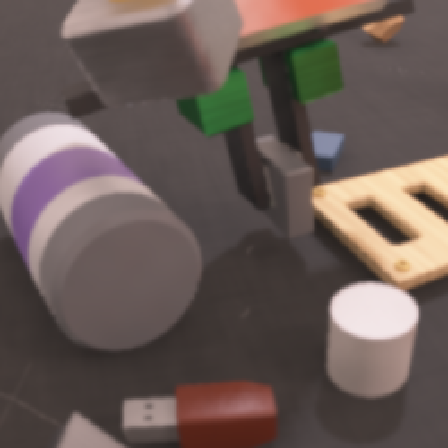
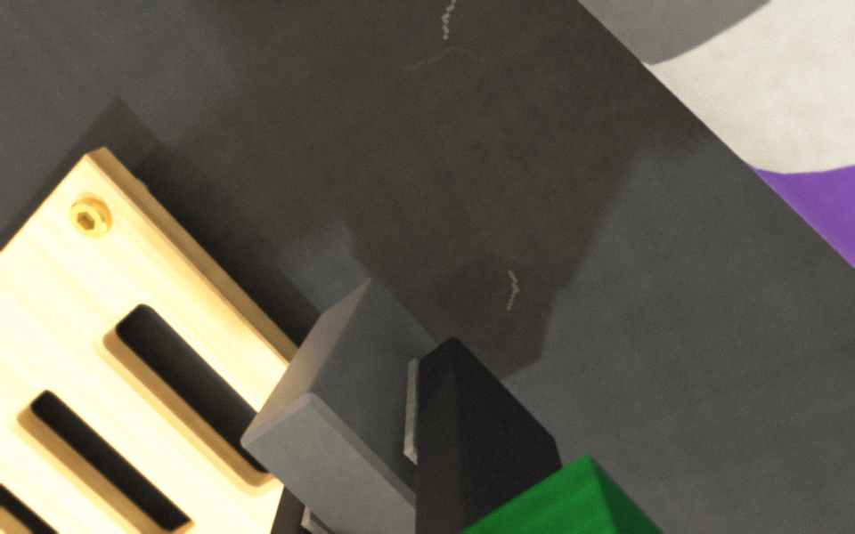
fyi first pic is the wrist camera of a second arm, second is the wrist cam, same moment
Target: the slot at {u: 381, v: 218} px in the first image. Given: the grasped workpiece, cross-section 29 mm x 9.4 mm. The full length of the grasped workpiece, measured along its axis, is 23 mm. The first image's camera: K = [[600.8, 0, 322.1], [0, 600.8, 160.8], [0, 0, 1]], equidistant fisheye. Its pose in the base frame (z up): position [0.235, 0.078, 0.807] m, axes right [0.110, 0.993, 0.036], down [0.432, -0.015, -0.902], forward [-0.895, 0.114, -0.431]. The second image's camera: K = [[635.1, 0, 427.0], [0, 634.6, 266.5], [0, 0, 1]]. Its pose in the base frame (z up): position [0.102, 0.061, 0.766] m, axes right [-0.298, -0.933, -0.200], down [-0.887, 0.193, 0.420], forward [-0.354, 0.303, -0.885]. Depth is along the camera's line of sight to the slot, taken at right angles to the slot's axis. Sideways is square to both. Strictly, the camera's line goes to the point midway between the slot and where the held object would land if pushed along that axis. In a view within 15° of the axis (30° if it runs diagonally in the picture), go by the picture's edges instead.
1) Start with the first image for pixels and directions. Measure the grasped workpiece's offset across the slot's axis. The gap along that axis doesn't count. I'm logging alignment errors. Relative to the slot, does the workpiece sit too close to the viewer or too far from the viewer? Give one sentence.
It sits too close to the viewer.
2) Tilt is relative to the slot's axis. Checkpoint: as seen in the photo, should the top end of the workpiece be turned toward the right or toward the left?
right
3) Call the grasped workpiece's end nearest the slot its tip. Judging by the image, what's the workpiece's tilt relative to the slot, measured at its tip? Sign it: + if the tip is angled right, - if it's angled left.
3°
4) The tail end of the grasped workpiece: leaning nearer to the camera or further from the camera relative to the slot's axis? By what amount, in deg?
1° nearer
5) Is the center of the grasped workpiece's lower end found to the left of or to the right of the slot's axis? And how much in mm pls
34 mm left
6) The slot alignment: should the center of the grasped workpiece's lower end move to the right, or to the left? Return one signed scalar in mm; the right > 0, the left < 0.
+34
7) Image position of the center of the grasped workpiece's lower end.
(281, 216)
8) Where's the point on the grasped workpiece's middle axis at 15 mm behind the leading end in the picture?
(279, 176)
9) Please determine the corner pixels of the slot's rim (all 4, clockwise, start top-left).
(343, 202), (370, 195), (422, 236), (393, 245)
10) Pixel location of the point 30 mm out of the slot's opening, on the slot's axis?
(388, 137)
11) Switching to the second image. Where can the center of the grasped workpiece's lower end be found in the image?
(427, 381)
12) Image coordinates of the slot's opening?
(198, 404)
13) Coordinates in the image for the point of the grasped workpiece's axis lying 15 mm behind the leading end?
(404, 468)
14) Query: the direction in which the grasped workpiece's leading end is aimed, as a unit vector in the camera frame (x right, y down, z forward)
[0.16, -0.41, 0.90]
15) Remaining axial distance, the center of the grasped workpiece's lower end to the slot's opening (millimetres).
2 mm
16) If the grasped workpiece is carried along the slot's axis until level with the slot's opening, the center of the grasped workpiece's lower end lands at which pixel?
(430, 374)
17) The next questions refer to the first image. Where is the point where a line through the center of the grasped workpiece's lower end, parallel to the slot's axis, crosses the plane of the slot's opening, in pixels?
(281, 220)
